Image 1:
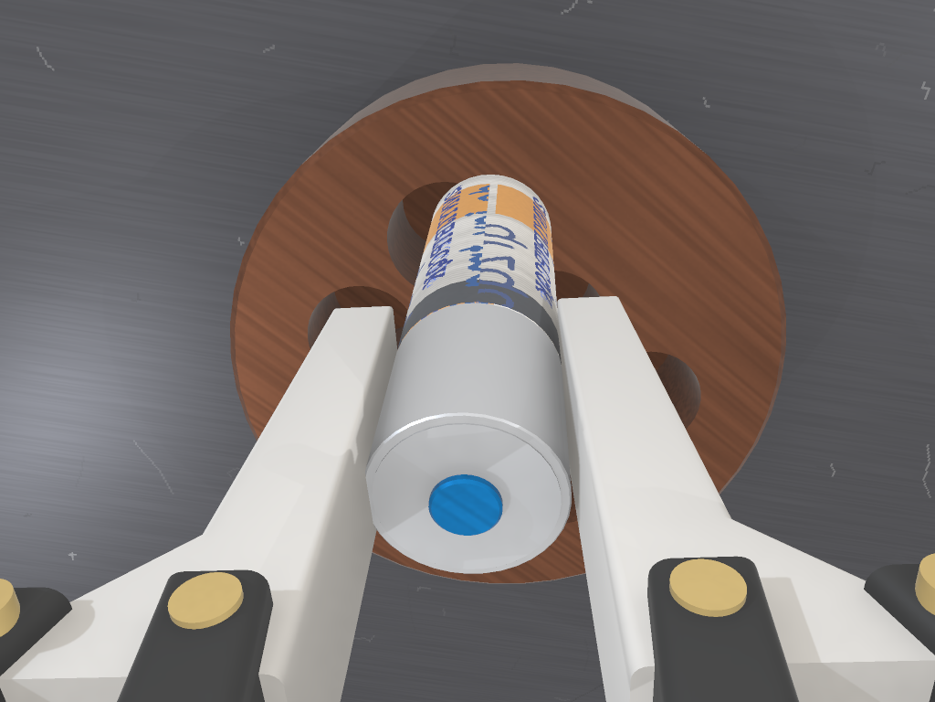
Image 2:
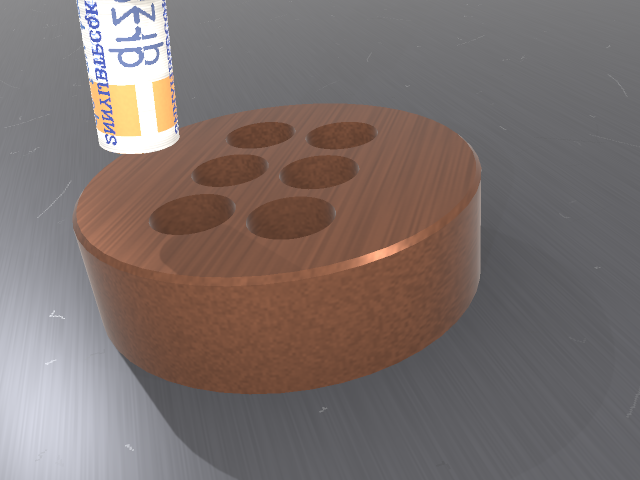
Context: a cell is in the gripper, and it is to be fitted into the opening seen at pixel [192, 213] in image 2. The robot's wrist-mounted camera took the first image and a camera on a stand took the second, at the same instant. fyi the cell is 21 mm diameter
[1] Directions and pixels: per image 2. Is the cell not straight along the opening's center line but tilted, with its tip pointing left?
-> Yes
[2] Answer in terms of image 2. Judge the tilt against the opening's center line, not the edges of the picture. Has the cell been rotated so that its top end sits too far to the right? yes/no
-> yes
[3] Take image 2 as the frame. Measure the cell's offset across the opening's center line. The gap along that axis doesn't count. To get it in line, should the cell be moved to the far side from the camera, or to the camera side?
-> To the camera side, 7.8 mm.
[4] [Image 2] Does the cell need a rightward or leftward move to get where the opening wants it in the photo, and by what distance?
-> Rightward, 9.3 mm
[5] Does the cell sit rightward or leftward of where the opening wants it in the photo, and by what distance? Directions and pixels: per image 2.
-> Leftward, 9.3 mm
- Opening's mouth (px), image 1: (445, 240)
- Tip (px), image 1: (490, 232)
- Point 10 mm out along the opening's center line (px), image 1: (442, 256)
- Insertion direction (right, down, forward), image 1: [0.03, -0.43, 0.90]
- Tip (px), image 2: (139, 140)
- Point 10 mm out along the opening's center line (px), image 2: (185, 180)
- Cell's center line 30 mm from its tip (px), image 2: (124, 26)
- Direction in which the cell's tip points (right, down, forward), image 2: [0.00, 0.87, 0.48]
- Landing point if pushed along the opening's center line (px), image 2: (156, 208)
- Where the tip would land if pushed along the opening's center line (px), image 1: (491, 201)
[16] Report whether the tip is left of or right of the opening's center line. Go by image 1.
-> Right
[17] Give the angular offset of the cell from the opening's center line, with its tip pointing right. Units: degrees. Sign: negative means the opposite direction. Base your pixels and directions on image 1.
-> 1.3
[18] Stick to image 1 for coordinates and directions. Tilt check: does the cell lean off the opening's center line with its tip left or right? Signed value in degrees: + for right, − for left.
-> 1.3
